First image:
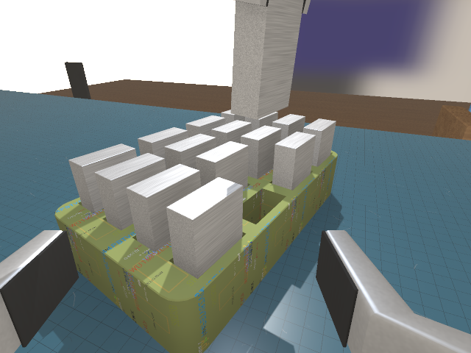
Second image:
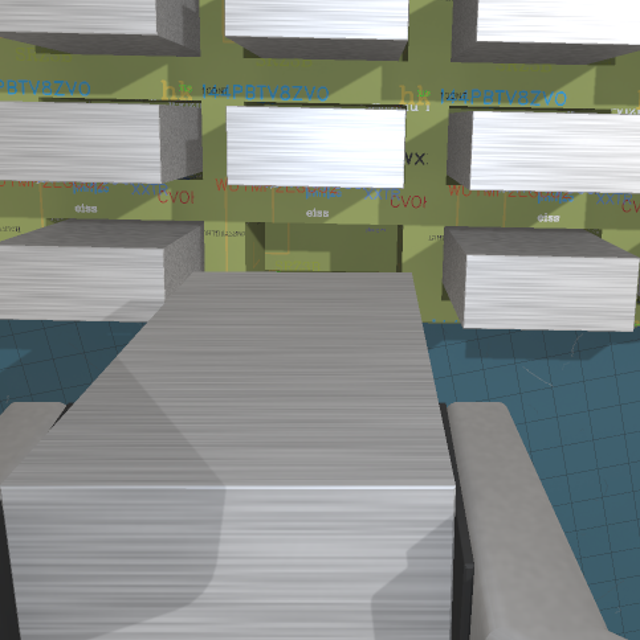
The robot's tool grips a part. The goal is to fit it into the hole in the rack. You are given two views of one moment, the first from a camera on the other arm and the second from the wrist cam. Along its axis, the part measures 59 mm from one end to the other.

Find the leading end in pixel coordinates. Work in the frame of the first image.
[261, 109]
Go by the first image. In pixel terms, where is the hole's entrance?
[259, 204]
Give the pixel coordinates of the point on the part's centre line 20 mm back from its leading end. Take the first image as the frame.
[265, 67]
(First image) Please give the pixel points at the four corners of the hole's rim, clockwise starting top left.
[229, 213], [262, 188], [286, 196], [256, 224]
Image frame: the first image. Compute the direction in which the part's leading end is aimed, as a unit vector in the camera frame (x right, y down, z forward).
[-0.05, 0.87, 0.48]
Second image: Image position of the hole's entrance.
[323, 261]
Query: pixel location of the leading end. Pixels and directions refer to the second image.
[303, 317]
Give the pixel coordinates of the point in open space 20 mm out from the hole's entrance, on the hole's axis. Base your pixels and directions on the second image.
[317, 280]
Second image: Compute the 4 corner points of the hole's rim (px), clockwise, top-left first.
[245, 221], [403, 225], [401, 299], [245, 296]
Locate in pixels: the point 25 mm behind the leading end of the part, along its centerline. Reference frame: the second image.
[284, 385]
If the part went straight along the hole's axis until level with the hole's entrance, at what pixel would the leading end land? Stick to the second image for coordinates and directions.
[325, 252]
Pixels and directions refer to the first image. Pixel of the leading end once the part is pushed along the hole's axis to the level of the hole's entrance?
[257, 203]
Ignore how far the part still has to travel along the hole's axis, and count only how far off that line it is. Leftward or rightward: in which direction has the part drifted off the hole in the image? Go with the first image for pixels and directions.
Leftward
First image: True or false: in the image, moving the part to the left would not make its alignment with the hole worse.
False
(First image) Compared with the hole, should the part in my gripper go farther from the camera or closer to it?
It should go closer to the camera.
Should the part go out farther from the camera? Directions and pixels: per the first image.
No
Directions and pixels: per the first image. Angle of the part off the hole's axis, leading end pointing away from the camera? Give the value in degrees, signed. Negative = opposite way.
2
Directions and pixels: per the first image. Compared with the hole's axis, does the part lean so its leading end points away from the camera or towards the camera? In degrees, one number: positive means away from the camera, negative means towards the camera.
2
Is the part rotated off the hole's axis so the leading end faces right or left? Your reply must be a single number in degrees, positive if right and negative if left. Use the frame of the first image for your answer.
-3
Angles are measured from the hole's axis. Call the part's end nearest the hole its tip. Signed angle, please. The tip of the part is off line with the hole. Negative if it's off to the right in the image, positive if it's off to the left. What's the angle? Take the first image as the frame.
3°
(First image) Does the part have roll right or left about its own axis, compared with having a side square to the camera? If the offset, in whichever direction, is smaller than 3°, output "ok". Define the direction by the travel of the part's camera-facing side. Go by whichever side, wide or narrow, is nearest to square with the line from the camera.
Left
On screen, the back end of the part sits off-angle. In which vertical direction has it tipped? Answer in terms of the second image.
Down
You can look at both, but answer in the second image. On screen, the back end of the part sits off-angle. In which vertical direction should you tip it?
Up
